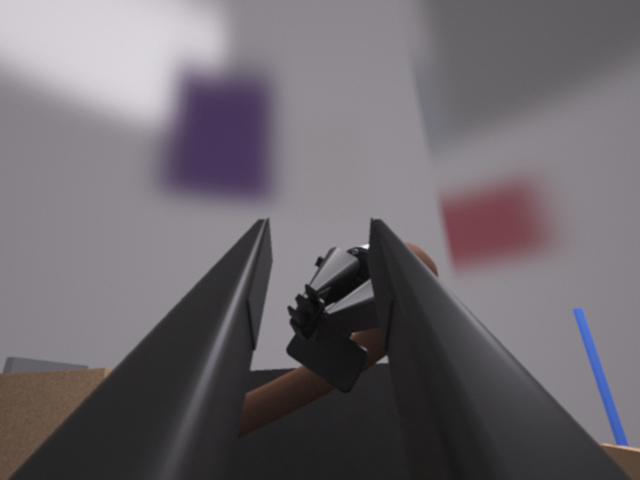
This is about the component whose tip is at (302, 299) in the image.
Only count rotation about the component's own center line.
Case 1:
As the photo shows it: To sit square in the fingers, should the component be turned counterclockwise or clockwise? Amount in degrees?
4 deg counterclockwise
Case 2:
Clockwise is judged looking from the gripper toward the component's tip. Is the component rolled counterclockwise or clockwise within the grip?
Counterclockwise
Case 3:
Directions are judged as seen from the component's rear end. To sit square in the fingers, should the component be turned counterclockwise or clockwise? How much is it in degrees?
4 deg clockwise
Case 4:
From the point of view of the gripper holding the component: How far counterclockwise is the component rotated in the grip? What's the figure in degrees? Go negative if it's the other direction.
4
